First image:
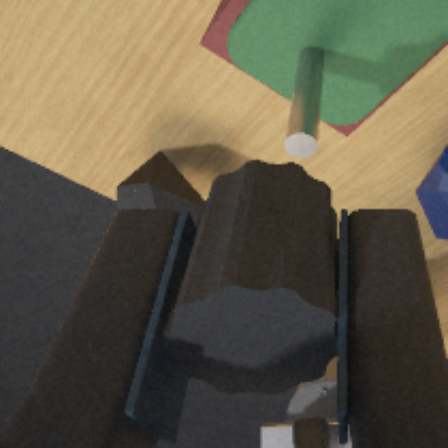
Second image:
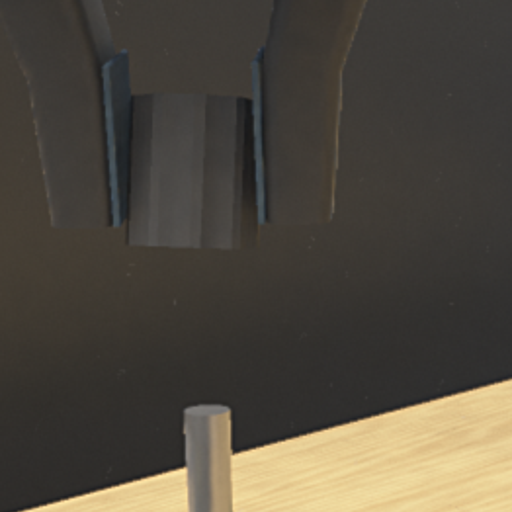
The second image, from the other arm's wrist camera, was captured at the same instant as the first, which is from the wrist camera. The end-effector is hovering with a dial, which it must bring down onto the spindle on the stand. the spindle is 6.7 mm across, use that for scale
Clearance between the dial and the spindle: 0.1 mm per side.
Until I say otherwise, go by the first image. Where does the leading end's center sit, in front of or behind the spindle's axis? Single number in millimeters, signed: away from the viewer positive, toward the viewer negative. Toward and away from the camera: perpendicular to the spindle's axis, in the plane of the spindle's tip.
-6.6
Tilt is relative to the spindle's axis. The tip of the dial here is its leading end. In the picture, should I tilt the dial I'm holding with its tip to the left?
No
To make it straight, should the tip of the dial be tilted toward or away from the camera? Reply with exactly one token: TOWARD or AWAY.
TOWARD
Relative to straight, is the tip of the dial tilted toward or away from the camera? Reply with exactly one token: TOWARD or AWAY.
AWAY
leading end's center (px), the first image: (270, 212)
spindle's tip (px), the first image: (301, 146)
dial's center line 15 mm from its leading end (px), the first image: (260, 293)
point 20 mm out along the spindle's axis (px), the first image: (291, 224)
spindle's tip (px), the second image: (207, 410)
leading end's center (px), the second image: (191, 247)
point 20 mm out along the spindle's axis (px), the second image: (202, 277)
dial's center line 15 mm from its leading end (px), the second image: (195, 147)
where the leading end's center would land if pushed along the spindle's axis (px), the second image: (197, 399)
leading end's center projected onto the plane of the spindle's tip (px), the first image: (286, 118)
